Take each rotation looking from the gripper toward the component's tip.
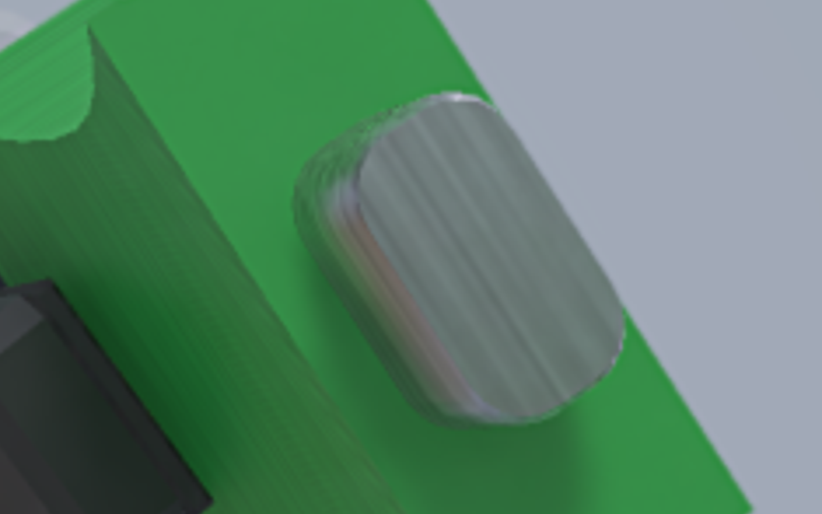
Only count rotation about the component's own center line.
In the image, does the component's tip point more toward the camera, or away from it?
Toward

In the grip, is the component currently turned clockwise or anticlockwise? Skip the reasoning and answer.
Anticlockwise

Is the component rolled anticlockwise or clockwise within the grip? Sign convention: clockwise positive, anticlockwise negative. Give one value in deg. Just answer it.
-4
